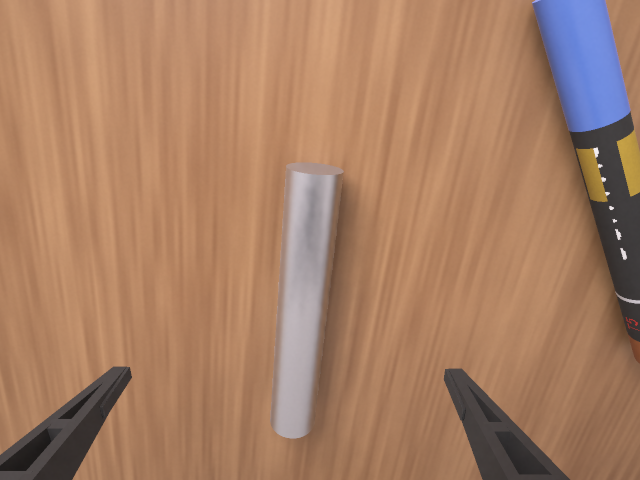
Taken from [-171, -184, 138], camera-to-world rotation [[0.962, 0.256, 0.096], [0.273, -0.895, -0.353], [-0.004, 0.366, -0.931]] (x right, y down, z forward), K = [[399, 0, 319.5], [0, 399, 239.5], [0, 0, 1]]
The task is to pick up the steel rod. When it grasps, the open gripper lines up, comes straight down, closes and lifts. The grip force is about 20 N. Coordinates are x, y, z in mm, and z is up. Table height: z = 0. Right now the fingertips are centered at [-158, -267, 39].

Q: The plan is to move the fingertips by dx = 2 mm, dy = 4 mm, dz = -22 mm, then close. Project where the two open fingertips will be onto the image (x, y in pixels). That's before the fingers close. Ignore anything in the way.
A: [164, 322] and [435, 324]

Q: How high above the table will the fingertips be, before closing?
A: 17 mm

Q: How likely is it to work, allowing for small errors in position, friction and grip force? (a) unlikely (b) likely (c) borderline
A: a
